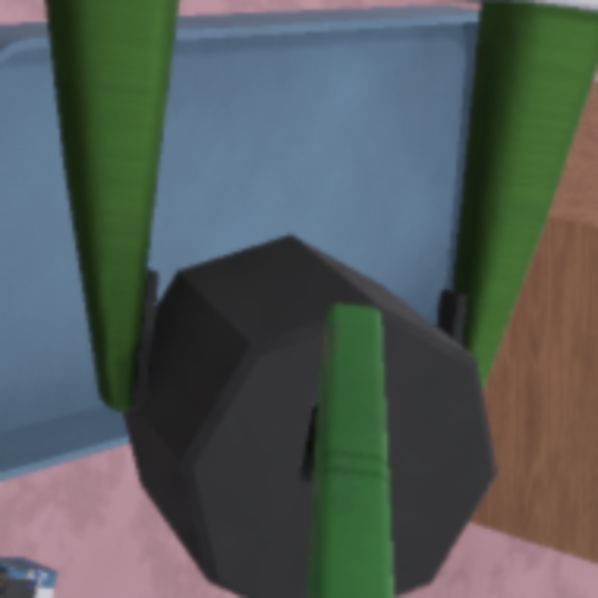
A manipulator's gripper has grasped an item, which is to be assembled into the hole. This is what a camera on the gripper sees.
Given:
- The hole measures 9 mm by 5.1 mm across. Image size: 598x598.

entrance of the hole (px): (329, 443)
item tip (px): (349, 352)
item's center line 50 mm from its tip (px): (347, 587)
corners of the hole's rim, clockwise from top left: (314, 401), (359, 403), (343, 485), (298, 483)
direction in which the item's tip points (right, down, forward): [0.00, -0.18, 0.98]
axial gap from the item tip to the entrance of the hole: 0.021 m
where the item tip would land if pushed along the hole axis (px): (274, 284)
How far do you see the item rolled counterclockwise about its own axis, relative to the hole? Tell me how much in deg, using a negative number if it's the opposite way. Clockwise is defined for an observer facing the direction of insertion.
3.3
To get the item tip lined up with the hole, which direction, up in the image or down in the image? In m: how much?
down, 0.018 m
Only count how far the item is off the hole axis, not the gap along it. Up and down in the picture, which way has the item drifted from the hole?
Up
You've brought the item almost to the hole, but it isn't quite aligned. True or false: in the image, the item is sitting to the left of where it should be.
True
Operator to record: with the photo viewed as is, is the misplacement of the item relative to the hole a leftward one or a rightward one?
Leftward
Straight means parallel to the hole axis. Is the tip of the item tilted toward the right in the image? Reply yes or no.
yes
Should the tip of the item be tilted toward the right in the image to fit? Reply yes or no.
no
